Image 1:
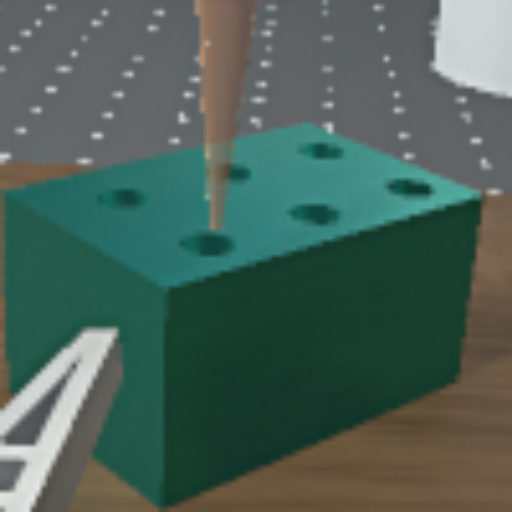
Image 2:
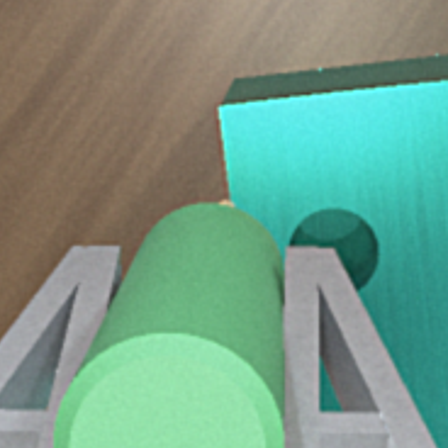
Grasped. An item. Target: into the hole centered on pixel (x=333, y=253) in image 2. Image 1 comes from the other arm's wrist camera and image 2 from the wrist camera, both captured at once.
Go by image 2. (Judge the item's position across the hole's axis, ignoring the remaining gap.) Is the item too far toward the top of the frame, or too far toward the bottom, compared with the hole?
Too far toward the top

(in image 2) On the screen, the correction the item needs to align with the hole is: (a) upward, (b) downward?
(b) downward

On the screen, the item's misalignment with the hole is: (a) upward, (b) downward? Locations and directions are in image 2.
(a) upward

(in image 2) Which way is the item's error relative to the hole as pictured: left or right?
Left

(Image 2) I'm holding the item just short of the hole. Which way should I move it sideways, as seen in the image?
Right.

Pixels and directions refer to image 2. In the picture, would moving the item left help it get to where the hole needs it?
No
